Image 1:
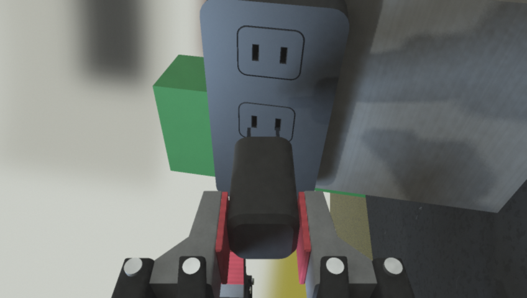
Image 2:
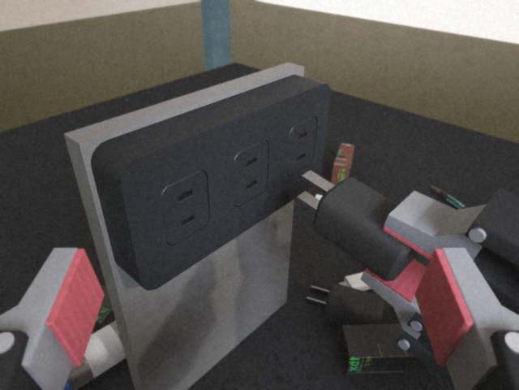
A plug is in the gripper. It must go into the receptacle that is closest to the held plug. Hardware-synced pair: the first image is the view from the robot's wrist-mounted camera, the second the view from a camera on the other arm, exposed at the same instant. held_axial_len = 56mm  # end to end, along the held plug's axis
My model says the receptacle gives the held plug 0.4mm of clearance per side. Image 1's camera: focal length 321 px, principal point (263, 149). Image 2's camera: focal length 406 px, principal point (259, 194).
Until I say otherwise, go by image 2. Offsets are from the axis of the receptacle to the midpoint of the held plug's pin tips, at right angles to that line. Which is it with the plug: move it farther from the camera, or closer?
Move it closer to the camera, 10 mm.
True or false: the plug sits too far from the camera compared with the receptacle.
True
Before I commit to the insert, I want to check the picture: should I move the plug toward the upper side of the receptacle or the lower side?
Move it toward the lower side in the picture.
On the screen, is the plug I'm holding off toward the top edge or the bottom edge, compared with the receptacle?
top
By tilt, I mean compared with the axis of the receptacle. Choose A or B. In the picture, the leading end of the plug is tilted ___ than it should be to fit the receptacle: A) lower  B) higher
B
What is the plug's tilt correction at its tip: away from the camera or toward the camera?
The tip needs 5° away from the camera.
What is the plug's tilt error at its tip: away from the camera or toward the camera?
The tip is off by 5° toward the camera.
